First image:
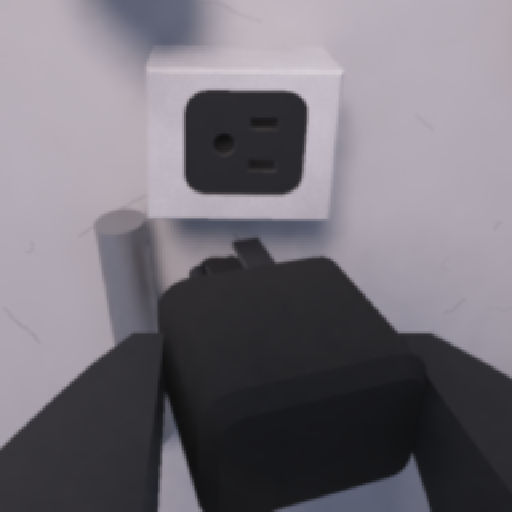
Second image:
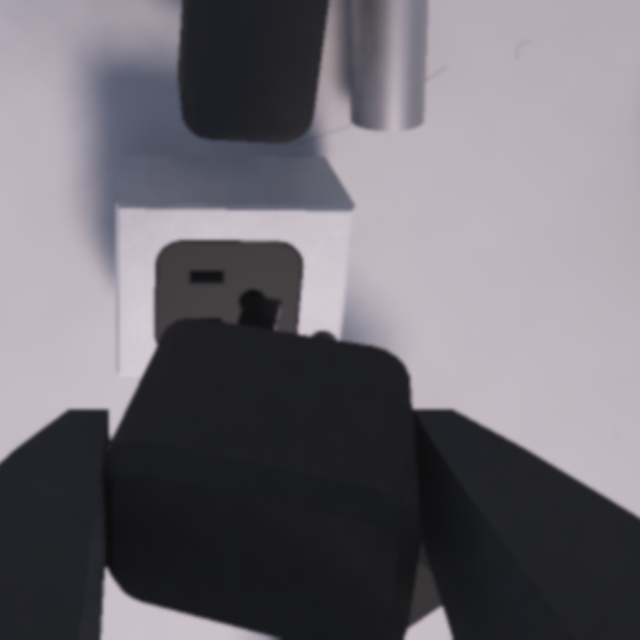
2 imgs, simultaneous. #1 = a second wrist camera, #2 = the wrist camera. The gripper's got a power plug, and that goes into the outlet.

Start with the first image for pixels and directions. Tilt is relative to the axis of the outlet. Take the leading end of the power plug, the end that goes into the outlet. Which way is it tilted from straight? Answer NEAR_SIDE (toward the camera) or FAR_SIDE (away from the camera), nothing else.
NEAR_SIDE
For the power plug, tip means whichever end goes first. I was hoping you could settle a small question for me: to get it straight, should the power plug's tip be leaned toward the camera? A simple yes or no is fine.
No
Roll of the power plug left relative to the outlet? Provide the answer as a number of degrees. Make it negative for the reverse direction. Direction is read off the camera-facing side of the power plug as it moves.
0.8
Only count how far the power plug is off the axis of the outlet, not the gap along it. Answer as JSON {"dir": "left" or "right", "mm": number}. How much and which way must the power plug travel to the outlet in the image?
{"dir": "right", "mm": 9.4}
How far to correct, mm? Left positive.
-9.4 mm
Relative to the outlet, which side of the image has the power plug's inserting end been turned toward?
Left
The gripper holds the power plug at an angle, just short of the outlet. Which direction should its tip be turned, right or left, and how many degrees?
Right, 15.7 degrees
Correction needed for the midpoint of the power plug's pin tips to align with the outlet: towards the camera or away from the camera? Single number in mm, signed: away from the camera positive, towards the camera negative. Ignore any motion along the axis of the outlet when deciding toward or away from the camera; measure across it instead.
-15.0
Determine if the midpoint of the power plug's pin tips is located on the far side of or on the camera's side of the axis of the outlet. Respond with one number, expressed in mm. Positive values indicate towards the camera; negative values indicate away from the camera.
-15.0
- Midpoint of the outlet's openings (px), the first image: [244, 144]
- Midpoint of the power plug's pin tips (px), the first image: [222, 268]
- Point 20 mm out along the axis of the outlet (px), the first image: [250, 174]
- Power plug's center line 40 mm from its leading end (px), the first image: [296, 402]
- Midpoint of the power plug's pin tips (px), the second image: [290, 334]
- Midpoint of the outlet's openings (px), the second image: [227, 301]
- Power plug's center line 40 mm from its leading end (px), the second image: [257, 504]
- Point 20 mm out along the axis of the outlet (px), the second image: [236, 352]
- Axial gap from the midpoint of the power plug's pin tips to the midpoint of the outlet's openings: 37.1 mm
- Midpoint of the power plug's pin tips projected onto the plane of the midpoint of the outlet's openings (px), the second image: [262, 239]
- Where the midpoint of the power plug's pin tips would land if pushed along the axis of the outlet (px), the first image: [218, 196]
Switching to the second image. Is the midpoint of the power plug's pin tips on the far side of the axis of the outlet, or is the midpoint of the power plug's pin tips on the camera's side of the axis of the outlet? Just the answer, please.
Camera's side
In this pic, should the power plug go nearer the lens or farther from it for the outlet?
Farther
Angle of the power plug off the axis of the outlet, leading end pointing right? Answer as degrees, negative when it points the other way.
15.3
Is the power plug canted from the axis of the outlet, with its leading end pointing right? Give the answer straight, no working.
Yes
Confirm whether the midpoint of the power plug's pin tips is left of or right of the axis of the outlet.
Right
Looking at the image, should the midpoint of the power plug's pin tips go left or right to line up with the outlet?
Left
